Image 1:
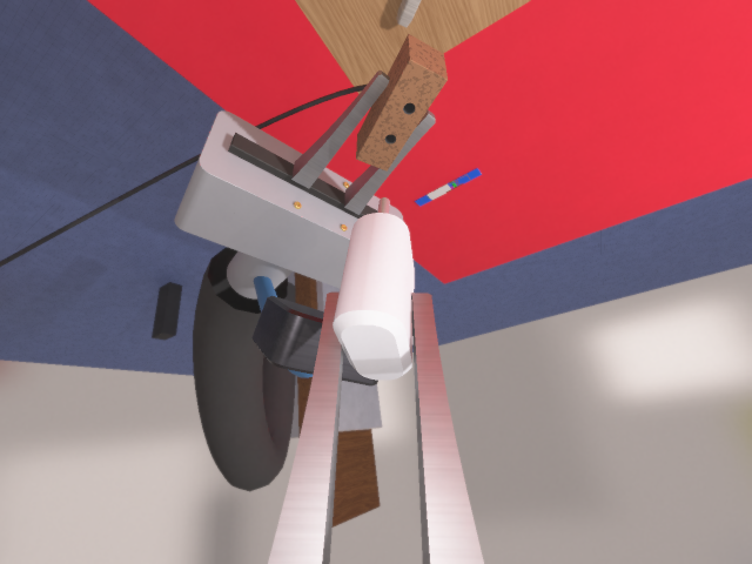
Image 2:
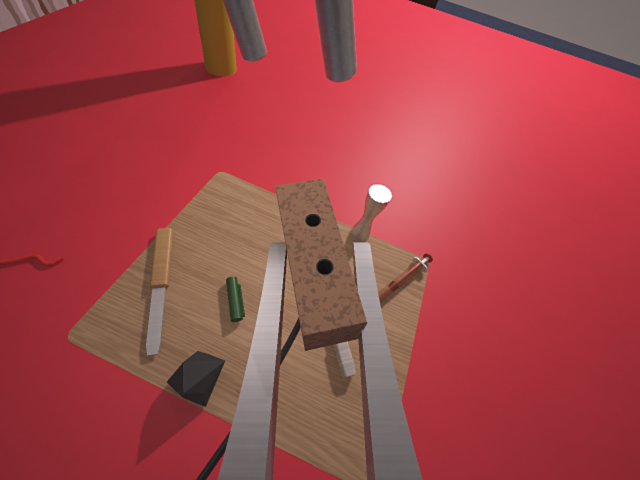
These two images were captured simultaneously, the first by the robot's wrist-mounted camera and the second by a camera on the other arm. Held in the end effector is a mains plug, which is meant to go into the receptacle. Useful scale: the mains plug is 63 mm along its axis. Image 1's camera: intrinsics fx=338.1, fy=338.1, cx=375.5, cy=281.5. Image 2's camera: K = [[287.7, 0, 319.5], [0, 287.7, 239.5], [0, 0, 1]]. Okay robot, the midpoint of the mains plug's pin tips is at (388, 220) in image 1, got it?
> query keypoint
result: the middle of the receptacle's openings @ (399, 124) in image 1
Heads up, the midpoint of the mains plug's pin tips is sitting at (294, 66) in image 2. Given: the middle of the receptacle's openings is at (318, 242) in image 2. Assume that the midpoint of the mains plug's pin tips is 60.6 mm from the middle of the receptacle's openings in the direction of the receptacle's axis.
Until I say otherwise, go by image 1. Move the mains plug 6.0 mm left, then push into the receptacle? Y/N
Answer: No. That move goes the wrong way. Swing the mains plug's back end 4 degrees right and 11 degrees away from the camera, pivoting on its tip. Turn it 36 degrees clockwise, as seen from its back end. Move the mains plug 6.0 mm right. Then push it straight in.
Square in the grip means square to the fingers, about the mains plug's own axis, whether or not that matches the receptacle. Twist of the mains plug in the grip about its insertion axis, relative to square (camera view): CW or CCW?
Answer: CCW
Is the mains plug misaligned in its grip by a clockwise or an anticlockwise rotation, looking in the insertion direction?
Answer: Anticlockwise
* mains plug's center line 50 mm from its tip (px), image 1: (377, 320)
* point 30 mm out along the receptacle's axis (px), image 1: (400, 166)
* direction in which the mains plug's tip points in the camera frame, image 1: [0.09, -0.76, 0.64]
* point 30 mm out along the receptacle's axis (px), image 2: (319, 181)
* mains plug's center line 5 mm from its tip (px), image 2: (285, 28)
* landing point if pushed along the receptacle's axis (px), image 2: (306, 253)
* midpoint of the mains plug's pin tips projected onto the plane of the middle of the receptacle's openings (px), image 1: (387, 126)
